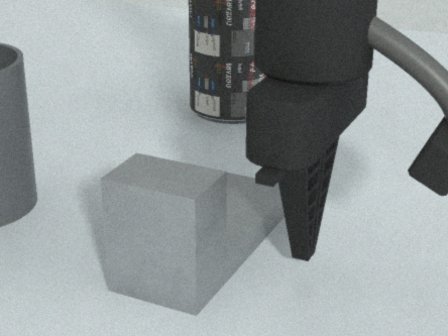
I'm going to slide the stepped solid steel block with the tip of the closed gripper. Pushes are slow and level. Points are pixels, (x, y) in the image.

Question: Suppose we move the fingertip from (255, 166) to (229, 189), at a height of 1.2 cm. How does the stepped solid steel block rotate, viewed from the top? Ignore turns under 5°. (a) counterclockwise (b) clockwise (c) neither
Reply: c
